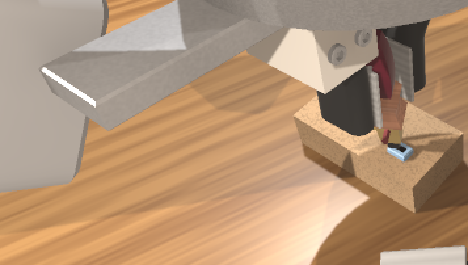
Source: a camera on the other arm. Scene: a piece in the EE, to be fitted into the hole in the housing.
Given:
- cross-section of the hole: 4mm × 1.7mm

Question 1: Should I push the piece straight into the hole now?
Not yet. Tilt the piece's upper end 3 deg right and 9 deg away from the camera, pivoting on its tip. Turn it 28 deg clockwise, as seen from its upper end. Shift the piece 1.7 mm right and 0.8 mm towards the camera. Then slide it straight in.
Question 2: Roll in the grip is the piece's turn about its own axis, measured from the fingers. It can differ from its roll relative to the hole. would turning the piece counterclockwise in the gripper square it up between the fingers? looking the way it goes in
no
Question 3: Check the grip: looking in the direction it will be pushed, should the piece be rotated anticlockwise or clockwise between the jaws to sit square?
It should be rotated clockwise between the jaws.
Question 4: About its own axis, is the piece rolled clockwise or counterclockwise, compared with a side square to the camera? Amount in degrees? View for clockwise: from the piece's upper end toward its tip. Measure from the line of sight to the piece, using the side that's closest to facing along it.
Can't tell exactly from this view: somewhere between 34 deg clockwise and 2 deg clockwise. I'd look again from closer, or from another side.
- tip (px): (394, 146)
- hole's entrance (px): (400, 148)
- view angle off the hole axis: 38 deg
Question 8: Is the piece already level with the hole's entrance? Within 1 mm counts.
yes
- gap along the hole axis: 0.3 mm
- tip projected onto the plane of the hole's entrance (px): (394, 146)
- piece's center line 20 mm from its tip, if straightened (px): (388, 103)
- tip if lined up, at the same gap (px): (399, 147)
